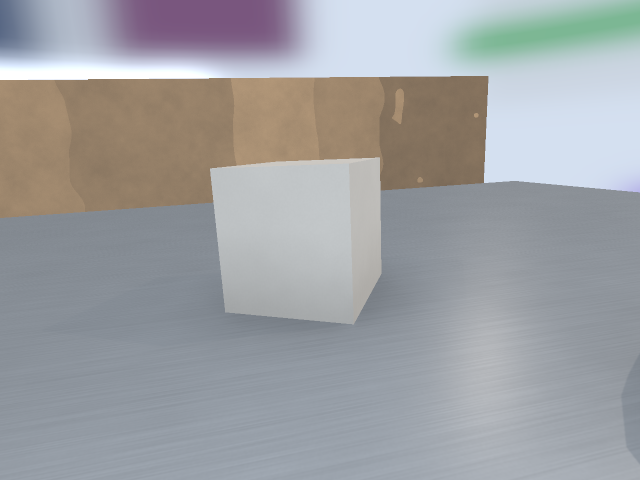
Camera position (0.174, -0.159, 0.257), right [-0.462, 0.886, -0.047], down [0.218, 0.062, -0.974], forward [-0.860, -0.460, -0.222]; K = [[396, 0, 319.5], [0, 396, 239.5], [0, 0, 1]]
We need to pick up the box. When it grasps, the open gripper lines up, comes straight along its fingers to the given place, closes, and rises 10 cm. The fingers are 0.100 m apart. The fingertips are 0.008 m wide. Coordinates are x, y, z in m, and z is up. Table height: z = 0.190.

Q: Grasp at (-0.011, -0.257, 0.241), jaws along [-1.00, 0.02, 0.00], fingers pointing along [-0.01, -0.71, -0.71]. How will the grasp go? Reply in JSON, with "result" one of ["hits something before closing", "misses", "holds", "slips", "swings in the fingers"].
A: {"result": "hits something before closing"}
